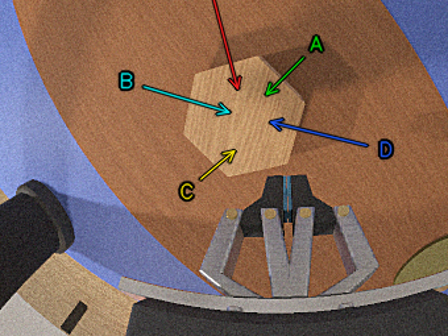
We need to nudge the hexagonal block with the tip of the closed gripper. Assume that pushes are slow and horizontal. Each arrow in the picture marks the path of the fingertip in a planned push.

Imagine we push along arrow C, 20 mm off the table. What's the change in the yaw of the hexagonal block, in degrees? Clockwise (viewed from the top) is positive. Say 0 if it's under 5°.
-17
